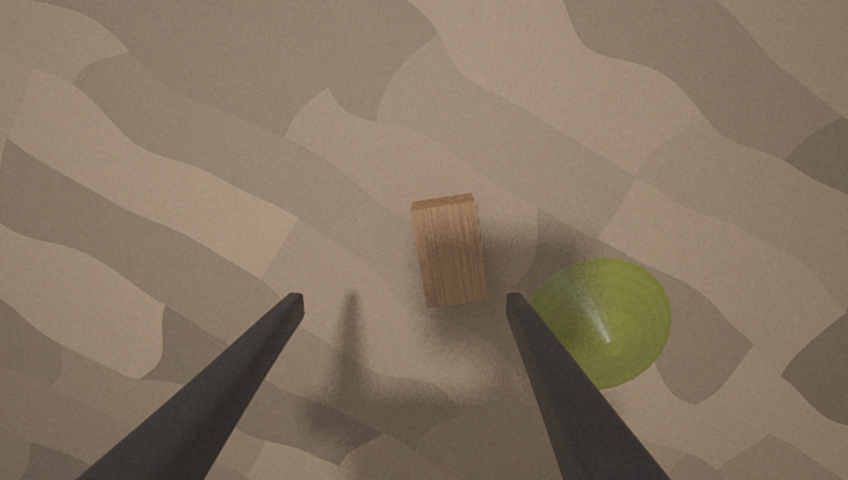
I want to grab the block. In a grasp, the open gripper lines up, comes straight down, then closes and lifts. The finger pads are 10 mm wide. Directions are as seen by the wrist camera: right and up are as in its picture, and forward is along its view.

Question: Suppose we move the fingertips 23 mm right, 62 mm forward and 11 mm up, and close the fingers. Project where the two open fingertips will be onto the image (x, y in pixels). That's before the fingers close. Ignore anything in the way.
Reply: (386, 262) and (529, 262)

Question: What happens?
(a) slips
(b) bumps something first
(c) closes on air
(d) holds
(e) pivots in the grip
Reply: c

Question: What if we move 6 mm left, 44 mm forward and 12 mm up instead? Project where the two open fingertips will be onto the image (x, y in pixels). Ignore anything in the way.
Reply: (317, 262) and (473, 262)

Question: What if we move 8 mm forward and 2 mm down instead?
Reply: (310, 305) and (502, 305)

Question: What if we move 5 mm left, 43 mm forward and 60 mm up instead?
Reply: (320, 152) and (477, 150)

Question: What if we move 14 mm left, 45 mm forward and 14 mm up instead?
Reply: (299, 258) and (454, 257)
